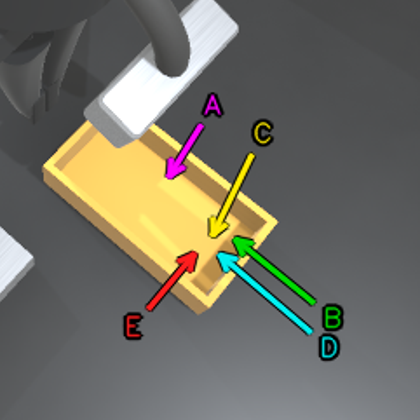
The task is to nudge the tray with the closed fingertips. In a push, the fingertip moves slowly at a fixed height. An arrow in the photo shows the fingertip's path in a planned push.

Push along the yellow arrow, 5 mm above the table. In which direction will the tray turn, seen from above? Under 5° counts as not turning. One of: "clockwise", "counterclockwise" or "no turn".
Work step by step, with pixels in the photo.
The push goes from (251, 155) to (213, 234).
In the photo, it goes mostly down.
The center of mass is at (153, 202).
The push's line passes right of the center of mass.
Pushing down, right of the center of mass, turns it clockwise.
Answer: clockwise
